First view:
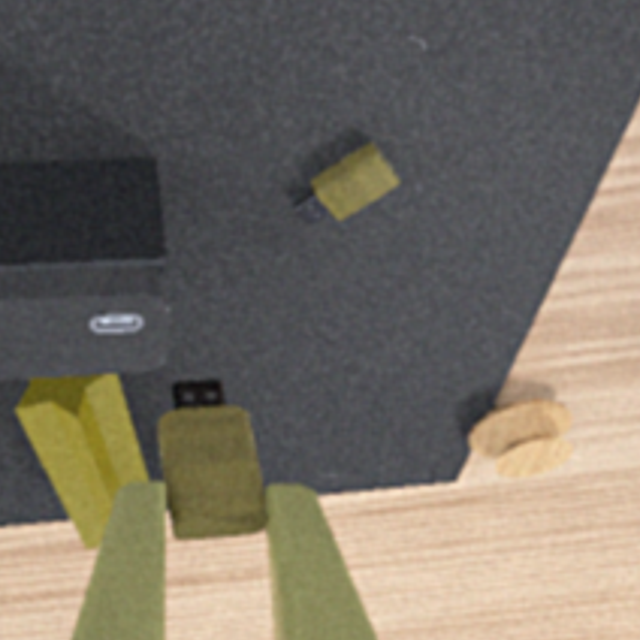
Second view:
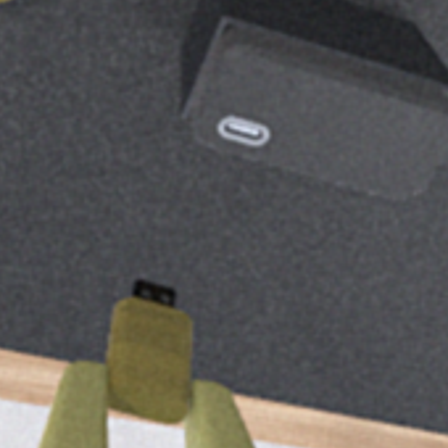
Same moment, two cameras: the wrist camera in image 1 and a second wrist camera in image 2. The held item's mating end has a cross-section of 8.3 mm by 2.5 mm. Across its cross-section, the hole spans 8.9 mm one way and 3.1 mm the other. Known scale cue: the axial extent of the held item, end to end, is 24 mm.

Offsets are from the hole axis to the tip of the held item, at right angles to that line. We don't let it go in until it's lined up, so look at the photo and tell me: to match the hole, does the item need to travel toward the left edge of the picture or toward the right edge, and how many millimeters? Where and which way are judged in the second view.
Toward the right edge, 18.8 mm
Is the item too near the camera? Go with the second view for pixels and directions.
No
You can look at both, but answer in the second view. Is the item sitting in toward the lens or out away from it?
out
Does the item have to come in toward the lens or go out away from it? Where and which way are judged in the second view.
in
